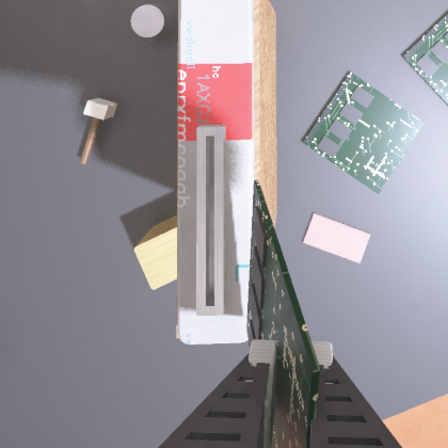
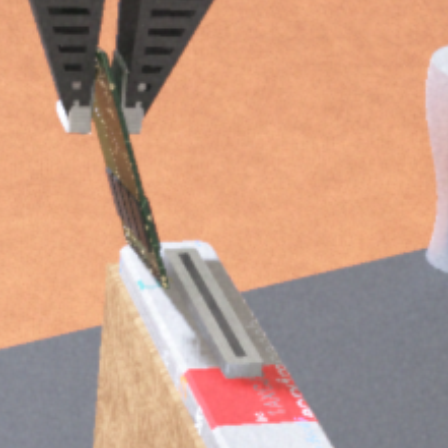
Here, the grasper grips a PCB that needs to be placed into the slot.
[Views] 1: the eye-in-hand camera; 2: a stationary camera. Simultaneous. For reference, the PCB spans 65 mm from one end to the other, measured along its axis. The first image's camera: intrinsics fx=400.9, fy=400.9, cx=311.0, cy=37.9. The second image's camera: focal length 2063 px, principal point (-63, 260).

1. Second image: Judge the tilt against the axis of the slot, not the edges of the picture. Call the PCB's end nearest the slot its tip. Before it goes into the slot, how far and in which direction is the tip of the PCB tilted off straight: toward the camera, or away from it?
10° toward the camera
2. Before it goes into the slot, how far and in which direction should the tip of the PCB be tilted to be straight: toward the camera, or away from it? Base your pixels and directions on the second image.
10° away from the camera
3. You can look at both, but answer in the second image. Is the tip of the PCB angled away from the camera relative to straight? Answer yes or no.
no
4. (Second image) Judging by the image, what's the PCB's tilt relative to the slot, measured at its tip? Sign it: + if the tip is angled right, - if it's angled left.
19°
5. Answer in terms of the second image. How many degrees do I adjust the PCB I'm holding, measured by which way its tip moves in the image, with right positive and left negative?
-19°
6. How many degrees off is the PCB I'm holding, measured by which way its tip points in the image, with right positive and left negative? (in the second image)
19°
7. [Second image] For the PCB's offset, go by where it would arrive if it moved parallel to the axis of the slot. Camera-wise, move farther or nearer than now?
Nearer
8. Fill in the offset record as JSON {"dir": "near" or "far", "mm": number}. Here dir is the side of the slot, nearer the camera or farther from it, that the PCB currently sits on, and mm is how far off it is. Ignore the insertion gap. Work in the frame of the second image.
{"dir": "far", "mm": 4.8}
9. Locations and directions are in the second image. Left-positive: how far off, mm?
18.4 mm
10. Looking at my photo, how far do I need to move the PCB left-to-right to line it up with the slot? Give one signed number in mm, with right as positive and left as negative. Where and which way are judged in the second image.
+18.4 mm
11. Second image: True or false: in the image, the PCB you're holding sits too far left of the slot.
True
